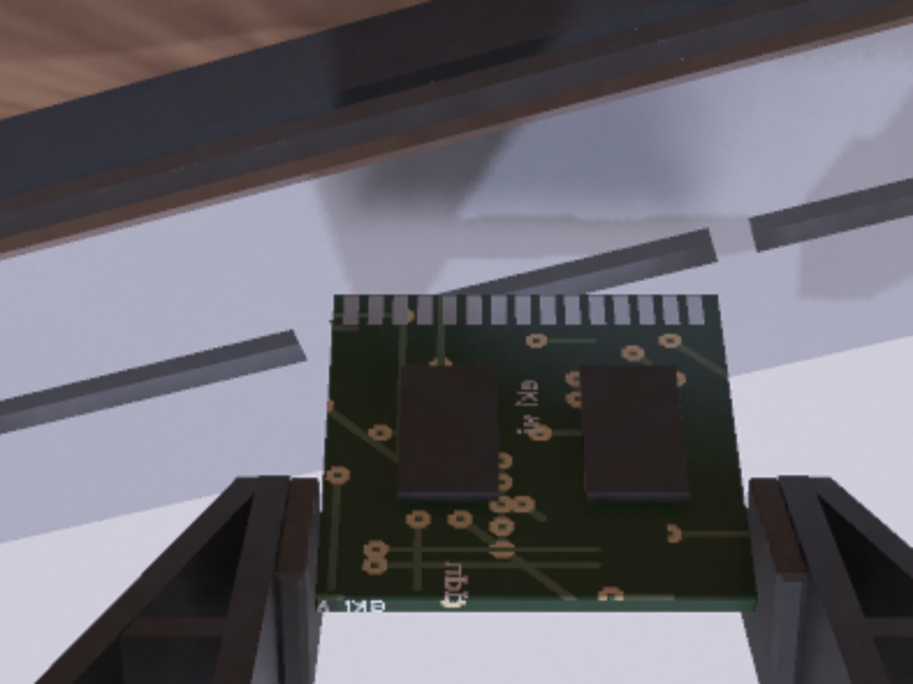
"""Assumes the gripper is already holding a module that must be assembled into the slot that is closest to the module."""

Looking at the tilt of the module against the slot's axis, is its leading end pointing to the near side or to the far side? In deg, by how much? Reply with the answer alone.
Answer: 0°

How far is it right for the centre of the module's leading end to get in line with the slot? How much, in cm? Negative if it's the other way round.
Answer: -0.04

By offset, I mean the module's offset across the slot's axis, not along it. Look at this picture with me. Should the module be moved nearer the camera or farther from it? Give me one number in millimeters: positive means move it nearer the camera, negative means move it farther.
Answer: -4.3 mm

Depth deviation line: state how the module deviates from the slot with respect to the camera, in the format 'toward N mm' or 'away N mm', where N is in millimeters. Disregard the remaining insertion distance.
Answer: toward 4.3 mm

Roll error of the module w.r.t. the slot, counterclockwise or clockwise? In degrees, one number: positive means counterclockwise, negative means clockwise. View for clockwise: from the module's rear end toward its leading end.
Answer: -17

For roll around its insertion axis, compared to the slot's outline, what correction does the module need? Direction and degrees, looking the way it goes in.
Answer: Counterclockwise 17°
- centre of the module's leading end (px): [525, 300]
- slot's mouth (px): [520, 291]
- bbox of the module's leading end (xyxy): [334, 292, 717, 307]
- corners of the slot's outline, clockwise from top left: [328, 320], [708, 227], [718, 262], [343, 352]
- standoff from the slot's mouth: 0.63 cm
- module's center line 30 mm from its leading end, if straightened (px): [534, 568]
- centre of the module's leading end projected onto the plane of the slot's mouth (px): [524, 252]
